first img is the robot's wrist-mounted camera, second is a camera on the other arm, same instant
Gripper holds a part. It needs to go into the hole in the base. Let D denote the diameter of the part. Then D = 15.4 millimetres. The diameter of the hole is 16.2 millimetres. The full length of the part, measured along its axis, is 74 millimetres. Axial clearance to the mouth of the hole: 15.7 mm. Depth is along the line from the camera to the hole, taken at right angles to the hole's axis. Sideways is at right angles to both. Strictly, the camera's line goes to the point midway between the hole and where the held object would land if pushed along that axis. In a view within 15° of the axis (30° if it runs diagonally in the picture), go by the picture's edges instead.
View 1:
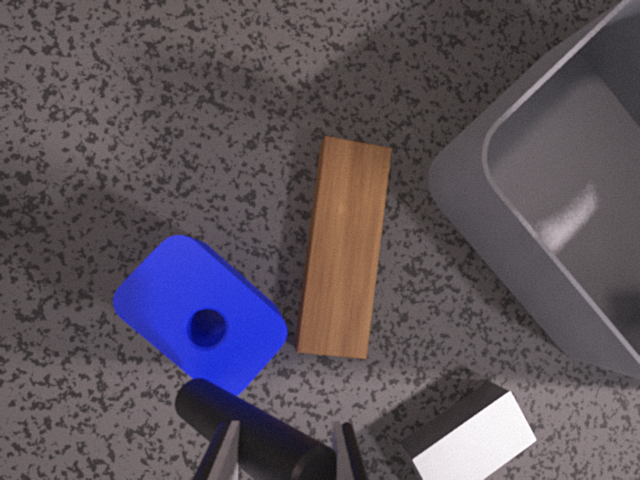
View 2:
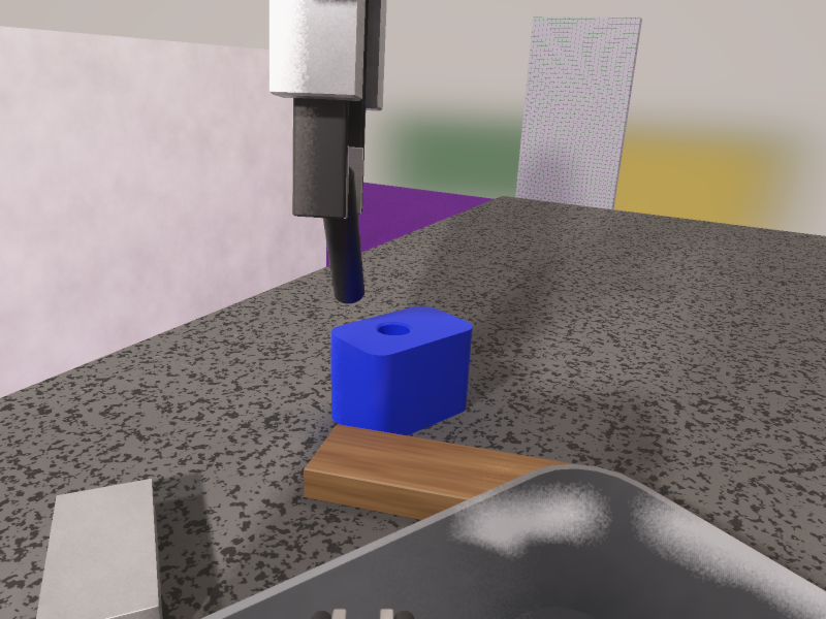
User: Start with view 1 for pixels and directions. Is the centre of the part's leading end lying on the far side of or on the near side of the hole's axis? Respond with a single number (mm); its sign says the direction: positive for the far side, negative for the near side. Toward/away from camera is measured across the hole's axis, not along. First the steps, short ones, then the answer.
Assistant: View 1: leading end at (194, 398), hole at (206, 328)
View 2: leading end at (349, 293), hole at (393, 328)
Let g be the gap along the axis, d the offset away from view 1's camera, and s the offset to the right in view 1
s ≈ 8.0 mm
In view 1 it looks 23.4 mm out along the axis: 0.2 g + 0.97 d - 0.11 s = 23.4
In view 2 it looks 16.5 mm out along the axis: 0.93 g + 0.2 d - 0.31 s = 16.5
Solving: g = 15.7 mm, d = 21.8 mm
Answer: 21.8
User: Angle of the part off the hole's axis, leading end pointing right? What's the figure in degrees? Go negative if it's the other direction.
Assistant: -26
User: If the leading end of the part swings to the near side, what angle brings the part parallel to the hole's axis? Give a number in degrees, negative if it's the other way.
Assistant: 15
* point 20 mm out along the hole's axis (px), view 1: (199, 338)
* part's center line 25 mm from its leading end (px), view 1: (223, 418)
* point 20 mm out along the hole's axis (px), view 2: (395, 290)
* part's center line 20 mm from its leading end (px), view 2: (346, 265)
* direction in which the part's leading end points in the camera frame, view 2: [0.00, 0.65, 0.76]
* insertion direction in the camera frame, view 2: [-0.04, 0.94, 0.34]
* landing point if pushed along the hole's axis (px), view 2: (349, 323)
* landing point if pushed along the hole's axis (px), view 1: (199, 384)
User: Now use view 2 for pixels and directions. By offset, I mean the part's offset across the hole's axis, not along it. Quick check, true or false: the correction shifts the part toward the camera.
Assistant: True
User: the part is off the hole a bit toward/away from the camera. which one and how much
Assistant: away, 6.0 mm
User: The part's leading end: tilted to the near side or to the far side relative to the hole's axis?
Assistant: far side
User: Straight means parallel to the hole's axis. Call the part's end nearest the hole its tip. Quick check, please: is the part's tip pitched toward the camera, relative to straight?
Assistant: No
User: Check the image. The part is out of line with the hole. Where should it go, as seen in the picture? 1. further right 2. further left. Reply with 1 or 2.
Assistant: 1
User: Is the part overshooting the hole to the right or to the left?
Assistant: left
